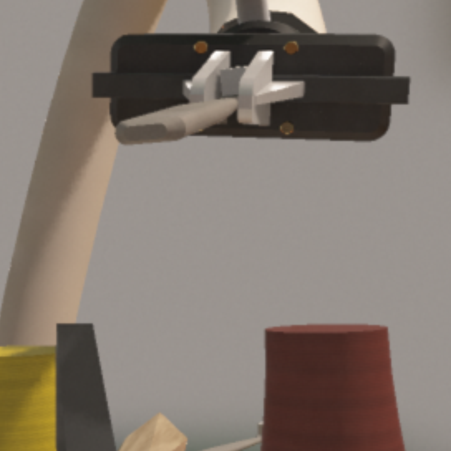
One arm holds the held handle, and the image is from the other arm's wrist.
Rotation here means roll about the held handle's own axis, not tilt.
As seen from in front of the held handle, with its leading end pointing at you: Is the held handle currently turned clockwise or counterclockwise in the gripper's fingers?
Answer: Counterclockwise

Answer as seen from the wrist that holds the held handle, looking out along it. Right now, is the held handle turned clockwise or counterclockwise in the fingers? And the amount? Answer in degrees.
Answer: Clockwise, 7 deg

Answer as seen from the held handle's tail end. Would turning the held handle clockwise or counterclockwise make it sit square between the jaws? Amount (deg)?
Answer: Counterclockwise, 7 deg

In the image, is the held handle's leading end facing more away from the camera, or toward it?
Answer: Toward

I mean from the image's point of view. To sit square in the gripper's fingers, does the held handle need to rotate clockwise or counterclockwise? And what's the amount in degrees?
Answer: Clockwise, 7 deg
